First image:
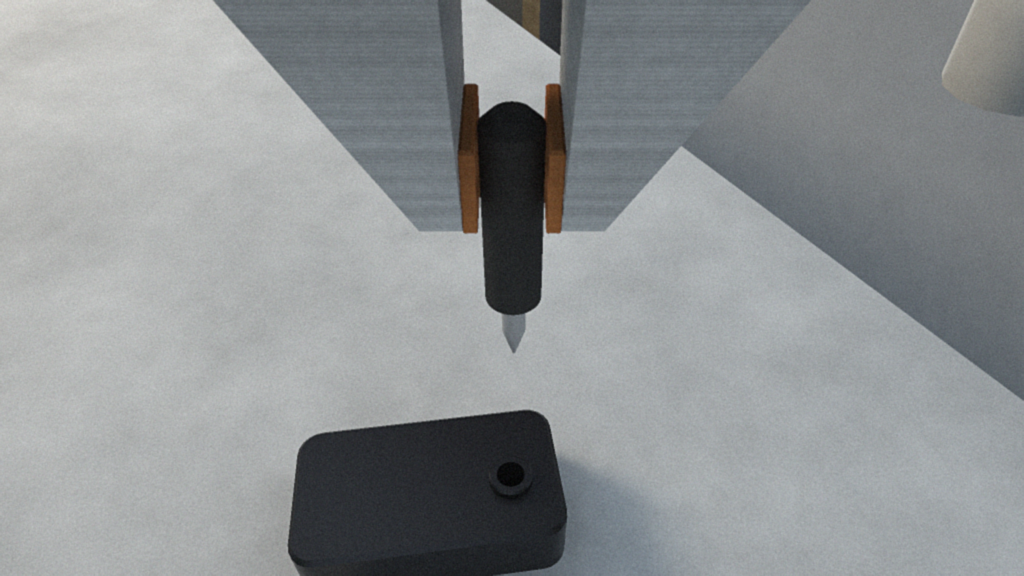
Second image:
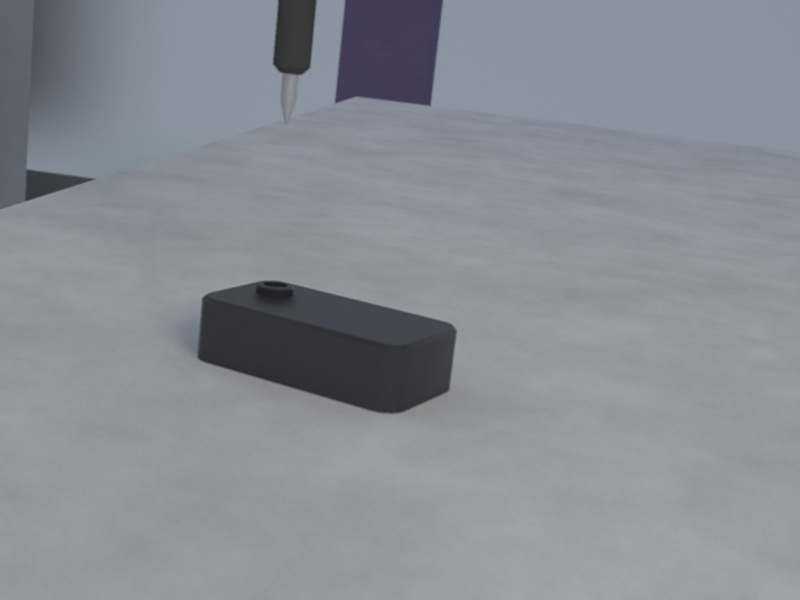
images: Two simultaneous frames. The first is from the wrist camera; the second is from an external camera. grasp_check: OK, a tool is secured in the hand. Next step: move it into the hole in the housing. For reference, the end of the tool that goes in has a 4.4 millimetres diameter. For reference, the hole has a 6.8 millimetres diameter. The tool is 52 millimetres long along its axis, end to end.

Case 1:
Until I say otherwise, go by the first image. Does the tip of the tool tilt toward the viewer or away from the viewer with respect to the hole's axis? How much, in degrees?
0°
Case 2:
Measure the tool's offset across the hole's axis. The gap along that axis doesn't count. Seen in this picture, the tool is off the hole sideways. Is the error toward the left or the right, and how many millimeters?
Toward the right, 1.1 mm
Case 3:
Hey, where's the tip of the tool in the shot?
(513, 352)
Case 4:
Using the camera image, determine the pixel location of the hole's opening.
(510, 474)
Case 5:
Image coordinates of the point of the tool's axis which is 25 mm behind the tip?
(512, 255)
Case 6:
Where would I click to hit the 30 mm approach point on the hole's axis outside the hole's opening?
(509, 397)
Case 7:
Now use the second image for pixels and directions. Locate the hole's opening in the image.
(275, 284)
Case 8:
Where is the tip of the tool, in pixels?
(286, 124)
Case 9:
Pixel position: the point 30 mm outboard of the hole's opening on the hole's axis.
(285, 177)
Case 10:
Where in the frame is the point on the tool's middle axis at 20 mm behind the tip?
(293, 49)
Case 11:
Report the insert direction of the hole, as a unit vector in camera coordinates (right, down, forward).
[-0.11, 0.97, 0.23]
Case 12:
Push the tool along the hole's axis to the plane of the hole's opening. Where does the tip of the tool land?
(271, 283)
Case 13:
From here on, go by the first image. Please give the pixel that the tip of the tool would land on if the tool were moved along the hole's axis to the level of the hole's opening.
(515, 473)
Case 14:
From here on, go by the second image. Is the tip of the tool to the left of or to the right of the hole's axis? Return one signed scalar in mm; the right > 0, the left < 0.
-1.0
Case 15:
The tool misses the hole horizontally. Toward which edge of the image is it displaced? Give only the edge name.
left
